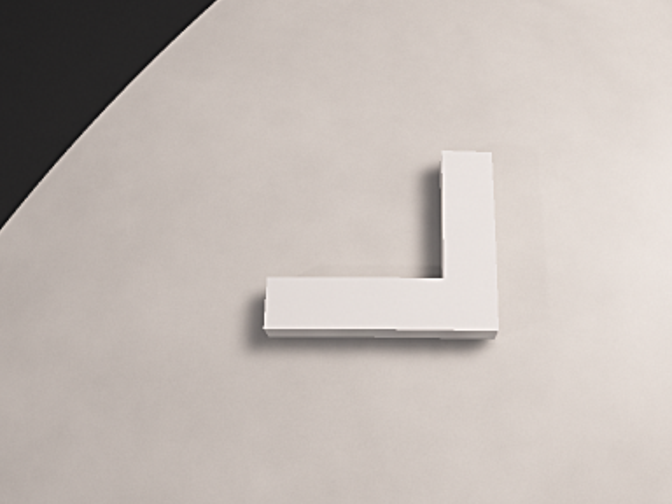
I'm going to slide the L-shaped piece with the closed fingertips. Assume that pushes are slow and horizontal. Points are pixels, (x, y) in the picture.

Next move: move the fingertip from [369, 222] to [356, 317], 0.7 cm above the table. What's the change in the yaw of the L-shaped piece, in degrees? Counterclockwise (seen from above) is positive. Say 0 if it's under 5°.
20

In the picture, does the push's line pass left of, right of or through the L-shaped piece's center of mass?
Left of it

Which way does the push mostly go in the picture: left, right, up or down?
down
